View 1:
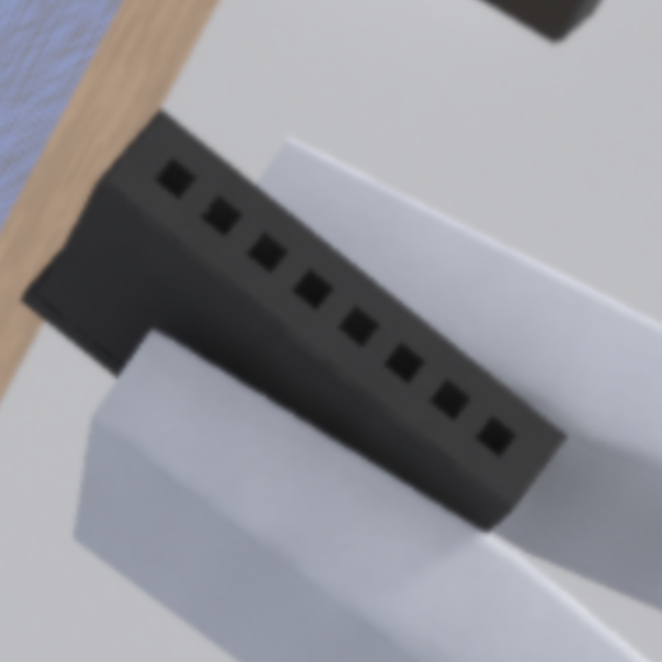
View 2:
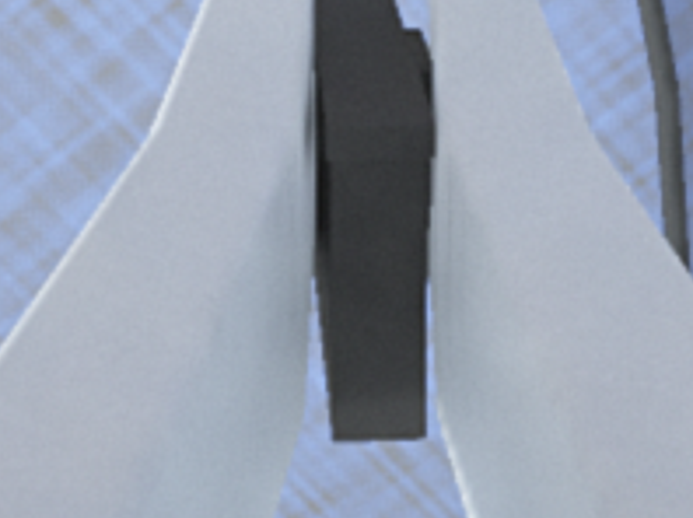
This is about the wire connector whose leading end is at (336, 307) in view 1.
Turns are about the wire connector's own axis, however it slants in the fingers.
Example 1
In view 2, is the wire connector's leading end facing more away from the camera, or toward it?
away
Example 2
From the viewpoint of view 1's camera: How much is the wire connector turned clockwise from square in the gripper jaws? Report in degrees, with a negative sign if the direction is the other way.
4.4
